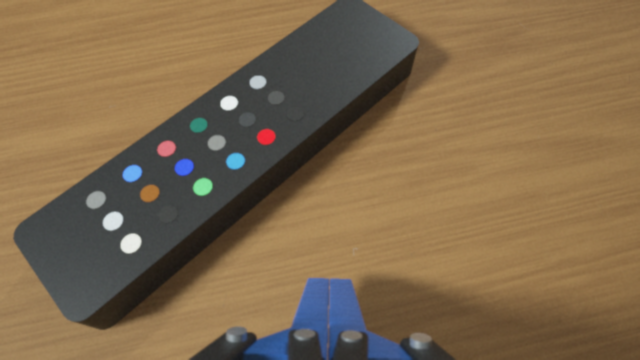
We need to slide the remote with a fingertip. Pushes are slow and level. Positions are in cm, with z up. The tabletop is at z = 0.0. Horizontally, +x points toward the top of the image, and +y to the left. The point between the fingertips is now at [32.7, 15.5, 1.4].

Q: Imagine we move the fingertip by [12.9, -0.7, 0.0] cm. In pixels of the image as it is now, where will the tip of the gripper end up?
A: [341, 33]

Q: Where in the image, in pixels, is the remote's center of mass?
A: [243, 138]

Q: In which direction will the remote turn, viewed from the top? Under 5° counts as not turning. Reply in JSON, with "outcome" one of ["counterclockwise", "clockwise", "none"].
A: {"outcome": "counterclockwise"}
